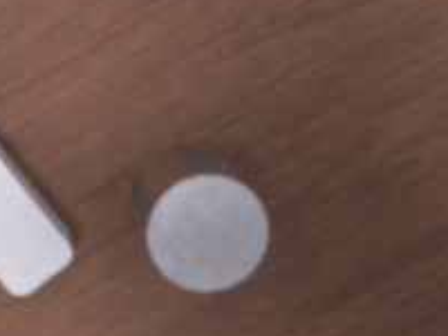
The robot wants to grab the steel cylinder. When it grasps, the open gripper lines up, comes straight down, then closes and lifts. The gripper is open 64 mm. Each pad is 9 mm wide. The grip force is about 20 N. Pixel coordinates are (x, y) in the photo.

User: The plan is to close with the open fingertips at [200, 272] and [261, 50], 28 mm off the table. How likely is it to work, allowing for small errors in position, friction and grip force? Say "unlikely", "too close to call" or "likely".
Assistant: too close to call
